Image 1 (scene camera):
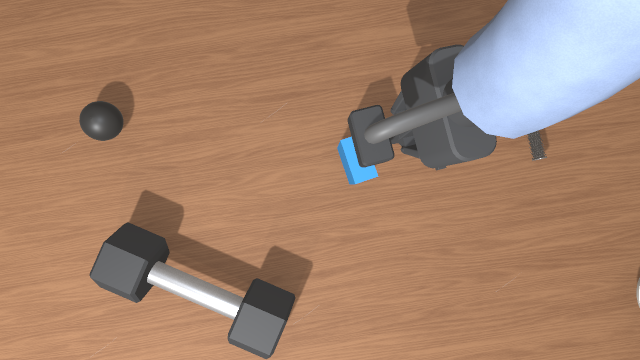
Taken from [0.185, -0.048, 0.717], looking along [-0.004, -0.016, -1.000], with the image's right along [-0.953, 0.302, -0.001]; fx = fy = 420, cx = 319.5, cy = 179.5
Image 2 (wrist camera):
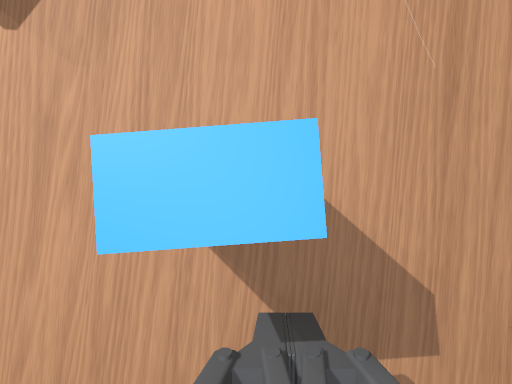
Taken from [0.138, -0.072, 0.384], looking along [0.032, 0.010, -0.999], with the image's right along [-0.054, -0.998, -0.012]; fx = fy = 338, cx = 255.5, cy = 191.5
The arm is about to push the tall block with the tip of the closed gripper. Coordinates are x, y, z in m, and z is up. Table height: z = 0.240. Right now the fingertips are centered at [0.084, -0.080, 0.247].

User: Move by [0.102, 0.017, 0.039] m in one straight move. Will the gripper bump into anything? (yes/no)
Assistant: yes

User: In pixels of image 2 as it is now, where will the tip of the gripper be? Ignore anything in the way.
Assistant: [218, 43]
